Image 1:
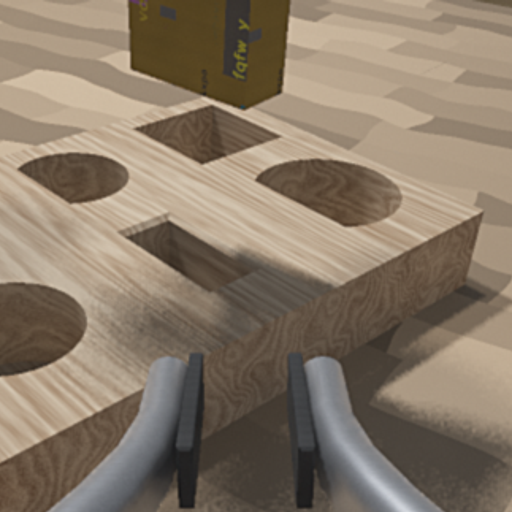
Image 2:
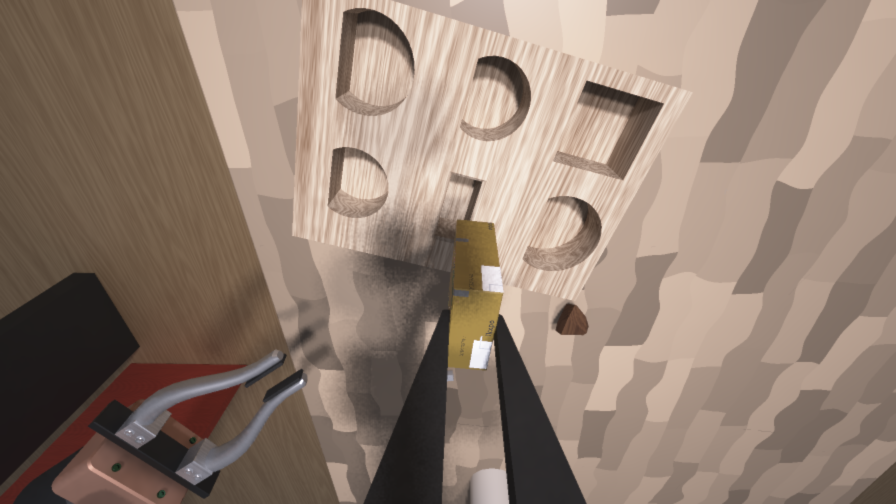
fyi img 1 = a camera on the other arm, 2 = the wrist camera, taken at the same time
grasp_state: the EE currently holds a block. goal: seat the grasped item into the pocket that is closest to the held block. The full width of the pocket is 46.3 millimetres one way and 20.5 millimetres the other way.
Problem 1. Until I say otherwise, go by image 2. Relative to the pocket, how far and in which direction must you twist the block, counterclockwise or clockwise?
Twist it 9° clockwise.
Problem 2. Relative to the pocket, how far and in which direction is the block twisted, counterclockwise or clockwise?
It's twisted 9° counterclockwise.
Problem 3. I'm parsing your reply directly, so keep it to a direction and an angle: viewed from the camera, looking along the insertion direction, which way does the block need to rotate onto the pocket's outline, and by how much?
clockwise 9°
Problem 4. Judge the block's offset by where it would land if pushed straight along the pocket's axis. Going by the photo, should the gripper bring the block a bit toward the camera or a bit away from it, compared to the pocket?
A bit toward the camera, 1.7 mm.
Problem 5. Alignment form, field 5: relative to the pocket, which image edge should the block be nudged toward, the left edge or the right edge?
Left edge
